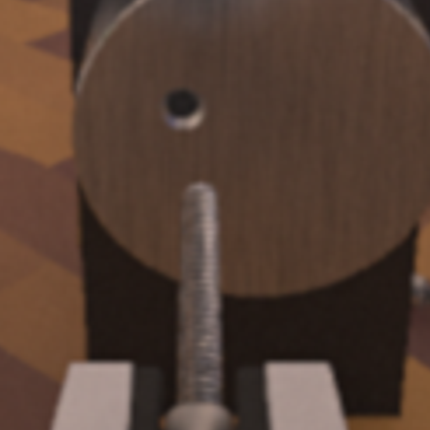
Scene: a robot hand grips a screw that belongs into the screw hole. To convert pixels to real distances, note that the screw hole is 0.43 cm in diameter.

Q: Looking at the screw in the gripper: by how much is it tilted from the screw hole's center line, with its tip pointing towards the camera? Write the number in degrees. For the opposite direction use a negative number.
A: 13
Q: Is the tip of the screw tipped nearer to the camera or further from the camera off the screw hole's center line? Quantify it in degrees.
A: nearer, 13 deg
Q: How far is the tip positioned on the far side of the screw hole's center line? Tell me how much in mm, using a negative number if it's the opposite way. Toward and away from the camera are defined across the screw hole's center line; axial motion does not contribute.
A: -2.4
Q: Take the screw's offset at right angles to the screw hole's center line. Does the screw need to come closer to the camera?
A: No.
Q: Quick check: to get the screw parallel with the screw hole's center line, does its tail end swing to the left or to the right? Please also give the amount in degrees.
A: 0 deg
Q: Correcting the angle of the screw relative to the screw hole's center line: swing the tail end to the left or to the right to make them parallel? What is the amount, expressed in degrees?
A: 0 deg
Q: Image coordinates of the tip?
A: (201, 196)
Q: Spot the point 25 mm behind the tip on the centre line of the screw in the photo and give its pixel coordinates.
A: (199, 393)
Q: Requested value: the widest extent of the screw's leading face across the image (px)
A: 36 px
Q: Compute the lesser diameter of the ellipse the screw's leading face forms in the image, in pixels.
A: 26 px
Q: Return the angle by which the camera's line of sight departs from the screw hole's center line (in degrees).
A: 27 deg
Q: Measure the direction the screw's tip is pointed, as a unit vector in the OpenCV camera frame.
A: [0.01, -0.58, 0.81]
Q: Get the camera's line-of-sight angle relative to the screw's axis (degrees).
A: 44 deg
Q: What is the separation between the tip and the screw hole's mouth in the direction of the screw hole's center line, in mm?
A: 26.1 mm
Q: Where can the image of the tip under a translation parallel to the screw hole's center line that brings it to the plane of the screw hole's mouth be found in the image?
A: (200, 92)
